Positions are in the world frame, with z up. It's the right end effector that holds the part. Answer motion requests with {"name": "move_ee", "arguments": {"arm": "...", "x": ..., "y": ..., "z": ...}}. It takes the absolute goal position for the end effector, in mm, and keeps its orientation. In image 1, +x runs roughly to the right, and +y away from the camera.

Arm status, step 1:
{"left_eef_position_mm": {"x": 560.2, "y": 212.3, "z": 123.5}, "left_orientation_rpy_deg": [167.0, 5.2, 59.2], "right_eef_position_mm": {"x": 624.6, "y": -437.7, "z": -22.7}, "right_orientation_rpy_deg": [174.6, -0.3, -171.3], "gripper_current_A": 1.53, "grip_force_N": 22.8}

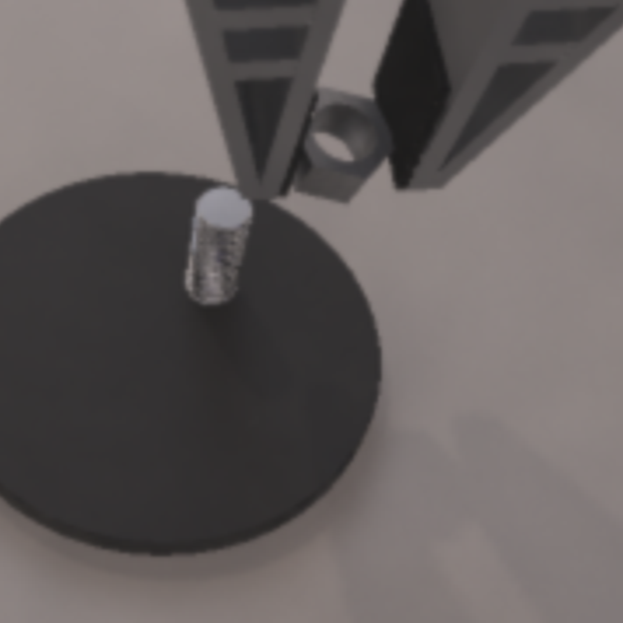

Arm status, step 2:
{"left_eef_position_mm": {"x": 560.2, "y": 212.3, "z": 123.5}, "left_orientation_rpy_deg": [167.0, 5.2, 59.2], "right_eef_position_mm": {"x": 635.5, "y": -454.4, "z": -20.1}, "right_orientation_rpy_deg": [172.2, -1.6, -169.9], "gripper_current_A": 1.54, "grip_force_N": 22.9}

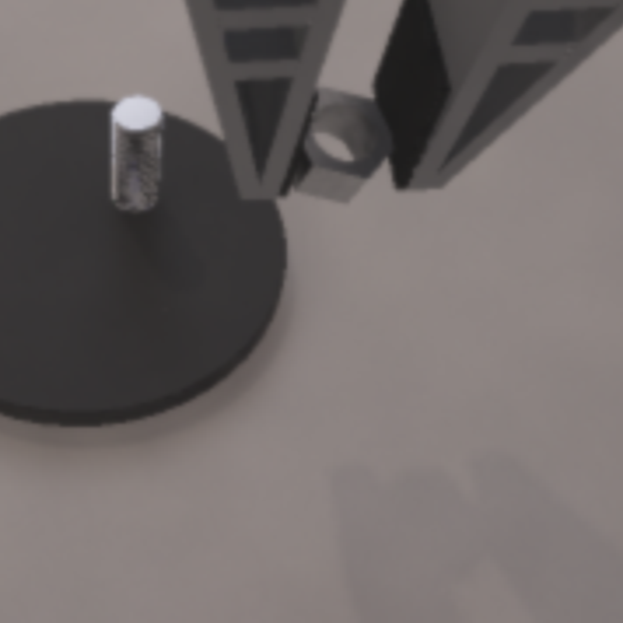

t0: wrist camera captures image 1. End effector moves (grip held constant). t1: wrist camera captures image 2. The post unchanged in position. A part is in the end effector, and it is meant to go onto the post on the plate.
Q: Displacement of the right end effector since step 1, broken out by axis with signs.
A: {"x": 10.9, "y": -16.7, "z": 2.6}

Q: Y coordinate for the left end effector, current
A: 212.3 mm
